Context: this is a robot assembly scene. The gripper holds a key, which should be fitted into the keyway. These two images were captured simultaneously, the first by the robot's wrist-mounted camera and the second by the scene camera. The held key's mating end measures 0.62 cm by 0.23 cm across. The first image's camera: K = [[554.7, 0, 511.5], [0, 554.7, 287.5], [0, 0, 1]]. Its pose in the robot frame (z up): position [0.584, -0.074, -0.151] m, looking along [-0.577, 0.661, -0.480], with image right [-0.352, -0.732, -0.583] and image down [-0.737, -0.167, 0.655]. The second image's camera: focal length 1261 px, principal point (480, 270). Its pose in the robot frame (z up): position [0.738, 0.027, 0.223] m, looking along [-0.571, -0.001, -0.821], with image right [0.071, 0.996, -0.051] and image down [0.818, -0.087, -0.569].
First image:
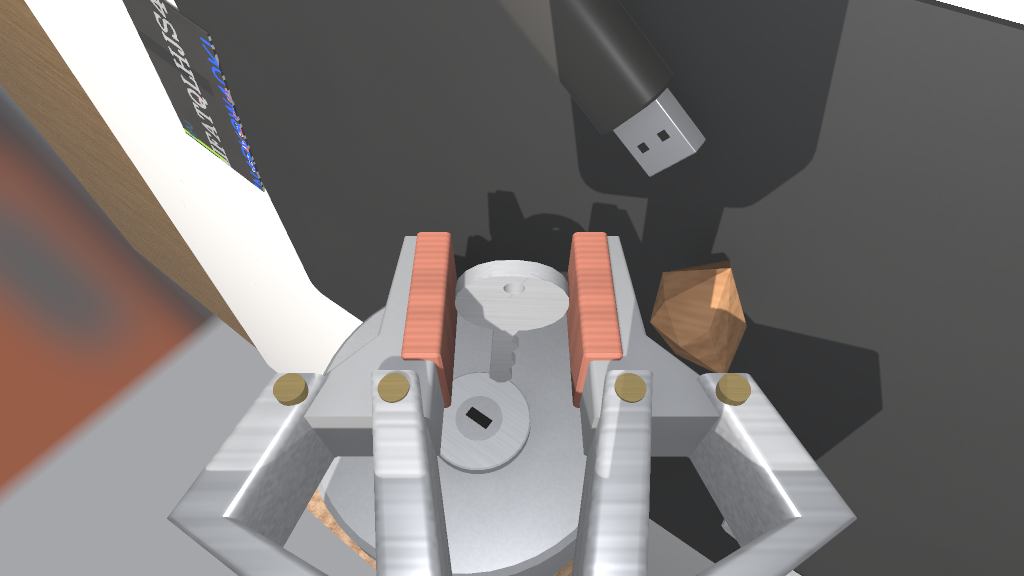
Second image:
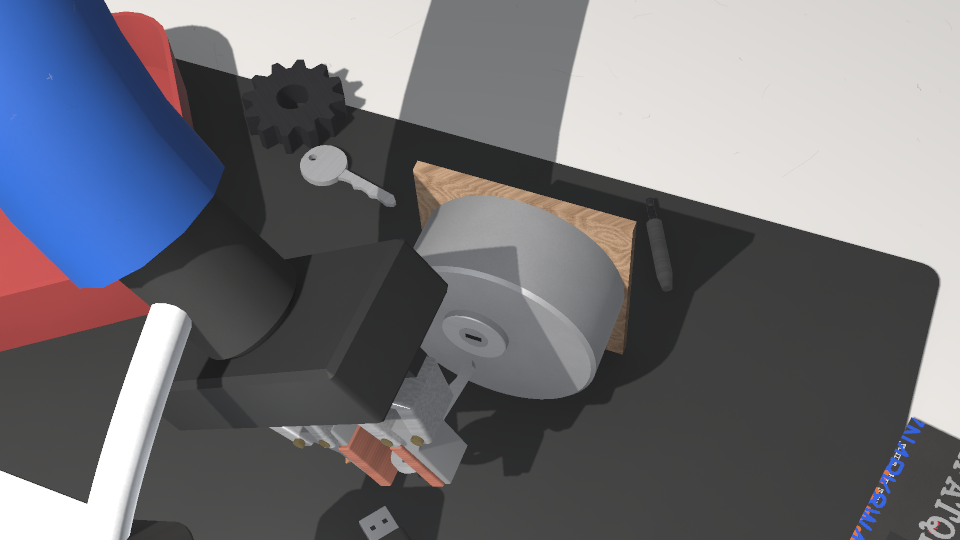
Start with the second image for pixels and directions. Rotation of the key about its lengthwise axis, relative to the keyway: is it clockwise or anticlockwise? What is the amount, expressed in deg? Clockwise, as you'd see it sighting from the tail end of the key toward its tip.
36° anticlockwise
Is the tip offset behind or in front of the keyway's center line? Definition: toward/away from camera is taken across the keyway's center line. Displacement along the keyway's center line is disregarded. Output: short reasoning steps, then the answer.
The second image: tip at (471, 361), keyway at (473, 337)
The first image: tip at (501, 378), keyway at (478, 417)
Let g be the gap along the axis, d the offset away from the second image's camera, and s the offset to the right in the second image
s ≈ 3.4 mm
In the second image it looks 8.9 mm out along the axis: 0.88 g + 0.47 d = 8.9
In the first image it looks 7.0 mm across the axis (right is positive): 0.86 d - 0.51 s = 7.0
Solving: g = 4.7 mm, d = 10.2 mm
Final answer: behind
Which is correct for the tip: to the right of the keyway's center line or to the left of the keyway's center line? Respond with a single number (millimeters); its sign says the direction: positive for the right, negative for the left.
3.4
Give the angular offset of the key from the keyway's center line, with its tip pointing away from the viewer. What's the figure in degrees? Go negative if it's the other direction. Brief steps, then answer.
If it were straight, the key would be seen about 63° from end-on
It's seen about 63° from end-on
Its tail end leans 63 - 63 = 0°
Final answer: 0
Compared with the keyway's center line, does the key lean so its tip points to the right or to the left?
right
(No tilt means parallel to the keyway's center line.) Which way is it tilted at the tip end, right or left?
right
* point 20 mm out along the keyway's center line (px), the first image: (474, 382)
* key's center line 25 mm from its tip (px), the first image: (506, 336)
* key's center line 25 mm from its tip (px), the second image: (440, 411)
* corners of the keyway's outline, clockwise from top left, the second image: (465, 333), (481, 338), (481, 342), (465, 337)
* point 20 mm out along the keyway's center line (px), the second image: (453, 379)
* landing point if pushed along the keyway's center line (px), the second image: (476, 352)
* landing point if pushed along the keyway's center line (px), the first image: (501, 386)
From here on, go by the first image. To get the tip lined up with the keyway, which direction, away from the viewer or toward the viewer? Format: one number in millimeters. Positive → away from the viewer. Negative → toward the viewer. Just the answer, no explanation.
-8.4
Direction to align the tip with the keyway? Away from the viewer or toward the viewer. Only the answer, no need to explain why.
toward
